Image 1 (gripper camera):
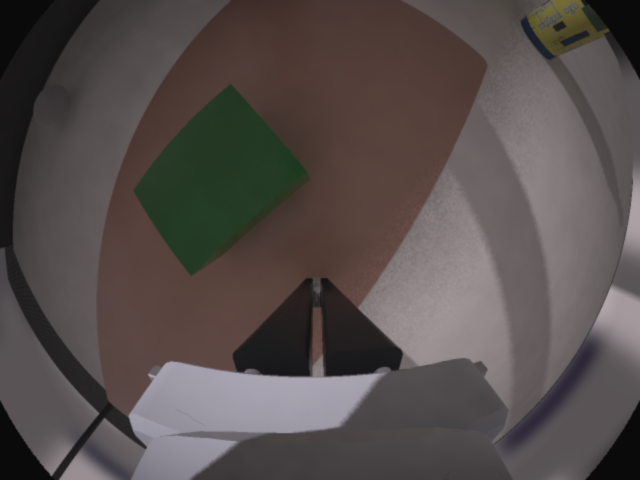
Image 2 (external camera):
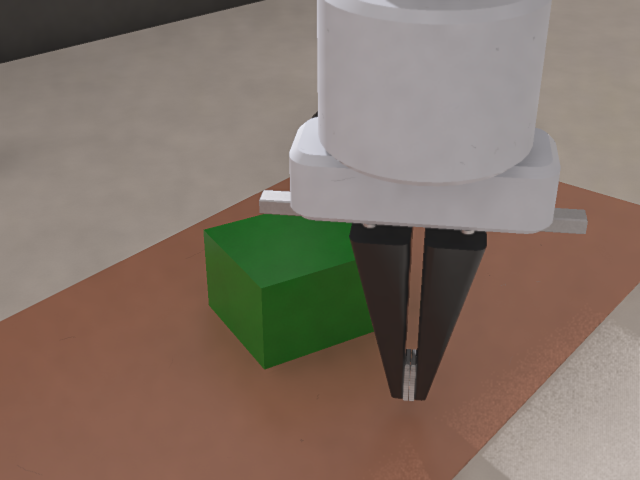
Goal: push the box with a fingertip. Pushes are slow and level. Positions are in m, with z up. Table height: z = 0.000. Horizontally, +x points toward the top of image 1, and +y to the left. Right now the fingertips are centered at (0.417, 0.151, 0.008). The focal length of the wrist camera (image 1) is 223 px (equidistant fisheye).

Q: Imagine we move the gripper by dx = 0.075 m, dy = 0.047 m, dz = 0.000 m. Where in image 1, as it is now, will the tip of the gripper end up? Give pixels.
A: (238, 167)

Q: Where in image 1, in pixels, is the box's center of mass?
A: (220, 181)

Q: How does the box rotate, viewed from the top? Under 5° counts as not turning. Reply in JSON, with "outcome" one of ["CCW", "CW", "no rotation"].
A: {"outcome": "CCW"}

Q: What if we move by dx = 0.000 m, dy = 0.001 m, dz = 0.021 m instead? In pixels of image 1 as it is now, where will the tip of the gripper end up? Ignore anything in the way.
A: (315, 299)

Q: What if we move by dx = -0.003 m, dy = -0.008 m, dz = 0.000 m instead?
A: (329, 288)

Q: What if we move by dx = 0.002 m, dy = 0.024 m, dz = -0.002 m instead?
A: (279, 280)
